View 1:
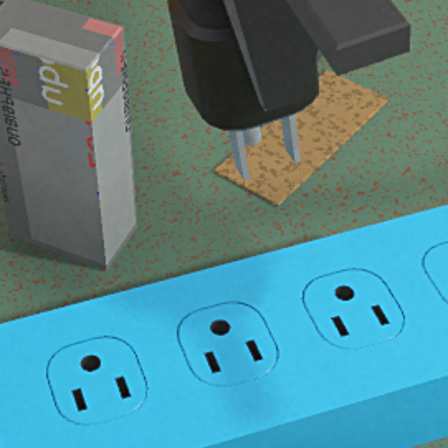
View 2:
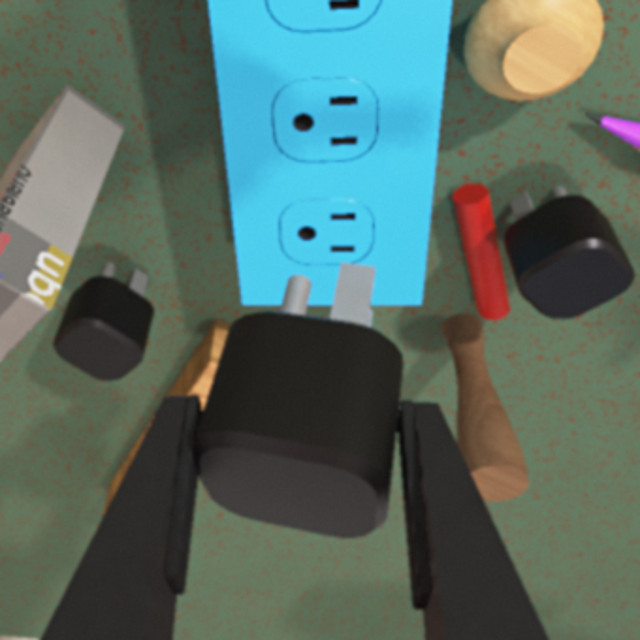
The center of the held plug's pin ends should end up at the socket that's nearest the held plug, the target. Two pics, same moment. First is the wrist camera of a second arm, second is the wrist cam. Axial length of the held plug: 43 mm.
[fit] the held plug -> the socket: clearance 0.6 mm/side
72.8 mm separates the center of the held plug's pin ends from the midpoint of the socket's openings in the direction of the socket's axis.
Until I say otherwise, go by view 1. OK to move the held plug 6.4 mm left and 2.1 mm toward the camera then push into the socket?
Not yet. Swing the held plug's rear end 10° right and 7° toward the camera, pivoting on its tip. Then make that move, and guide it straight in.
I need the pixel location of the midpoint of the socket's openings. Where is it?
(227,342)
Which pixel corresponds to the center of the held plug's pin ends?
(260,153)
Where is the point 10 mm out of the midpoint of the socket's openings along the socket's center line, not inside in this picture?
(227,321)
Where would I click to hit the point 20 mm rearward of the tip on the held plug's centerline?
(249,82)
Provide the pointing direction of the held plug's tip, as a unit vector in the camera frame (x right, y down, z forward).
[0.20, 0.73, 0.65]
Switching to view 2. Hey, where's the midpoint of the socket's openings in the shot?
(324,121)
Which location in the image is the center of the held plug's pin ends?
(330,284)
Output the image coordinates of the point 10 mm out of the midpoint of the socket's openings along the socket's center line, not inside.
(325,141)
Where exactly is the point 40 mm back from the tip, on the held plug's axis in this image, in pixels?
(290,479)
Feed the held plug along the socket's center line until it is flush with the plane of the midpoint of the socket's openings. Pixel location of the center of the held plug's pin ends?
(326,100)
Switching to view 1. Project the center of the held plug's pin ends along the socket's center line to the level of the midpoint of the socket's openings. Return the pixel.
(249,338)
